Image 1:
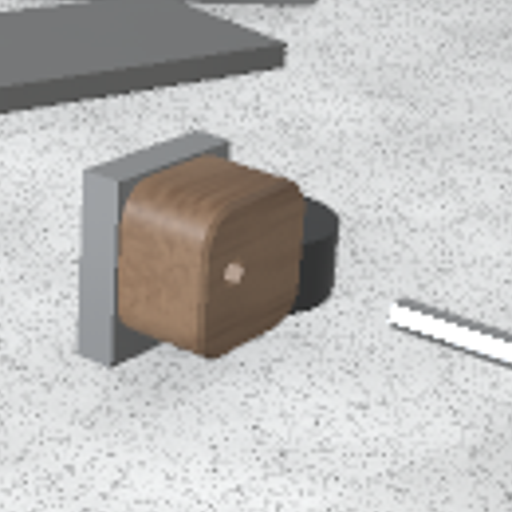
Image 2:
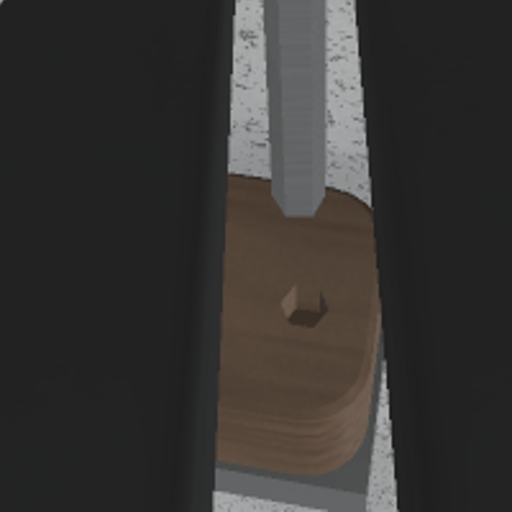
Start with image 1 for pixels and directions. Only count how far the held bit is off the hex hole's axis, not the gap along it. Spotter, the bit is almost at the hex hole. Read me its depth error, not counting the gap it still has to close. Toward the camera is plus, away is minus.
+1.8 mm

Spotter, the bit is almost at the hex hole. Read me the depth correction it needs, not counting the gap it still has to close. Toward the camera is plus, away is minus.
-1.8 mm

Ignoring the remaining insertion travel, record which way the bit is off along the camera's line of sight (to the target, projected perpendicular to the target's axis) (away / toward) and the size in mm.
Toward, 1.8 mm

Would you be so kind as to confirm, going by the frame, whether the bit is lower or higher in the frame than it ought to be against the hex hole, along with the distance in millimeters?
Higher, 3.1 mm

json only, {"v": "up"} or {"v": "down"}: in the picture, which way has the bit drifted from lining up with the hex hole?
{"v": "up"}

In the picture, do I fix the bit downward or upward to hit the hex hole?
Fix it downward in the picture.

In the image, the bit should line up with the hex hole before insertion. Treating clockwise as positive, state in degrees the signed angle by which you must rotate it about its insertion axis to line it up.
+10°

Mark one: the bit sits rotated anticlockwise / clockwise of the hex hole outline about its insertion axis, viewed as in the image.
anticlockwise
